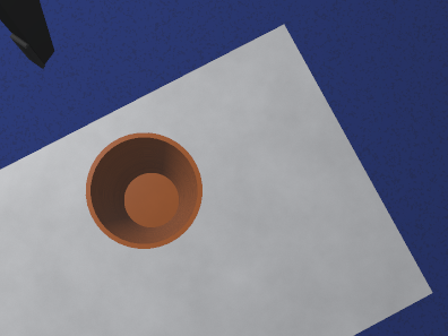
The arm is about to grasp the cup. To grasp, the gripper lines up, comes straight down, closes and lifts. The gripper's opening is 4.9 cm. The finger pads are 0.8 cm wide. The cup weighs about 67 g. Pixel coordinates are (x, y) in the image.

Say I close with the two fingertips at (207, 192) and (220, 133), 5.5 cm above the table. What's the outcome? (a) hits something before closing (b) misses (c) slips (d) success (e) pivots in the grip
a
